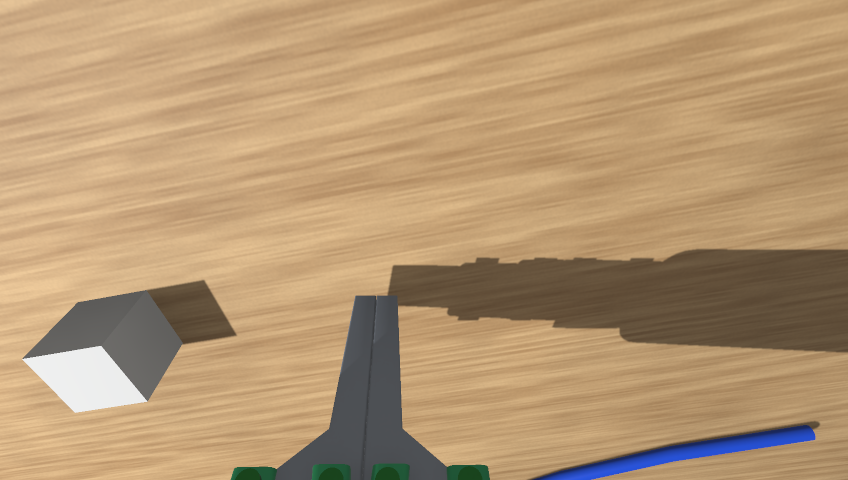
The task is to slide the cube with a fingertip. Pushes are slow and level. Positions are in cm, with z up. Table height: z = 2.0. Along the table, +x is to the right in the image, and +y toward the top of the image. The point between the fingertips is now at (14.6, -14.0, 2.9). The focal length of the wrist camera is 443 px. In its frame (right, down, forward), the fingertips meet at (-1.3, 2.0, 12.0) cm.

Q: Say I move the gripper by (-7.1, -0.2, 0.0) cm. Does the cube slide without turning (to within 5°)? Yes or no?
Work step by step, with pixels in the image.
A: The push goes from (377, 312) to (113, 319).
In the image, it goes mostly left.
The center of mass is at (111, 350). Projected to the push's height, it's at (114, 346).
The push's line passes above the center of mass.
Pushing left, above the center of mass, turns it counterclockwise.
Answer: No
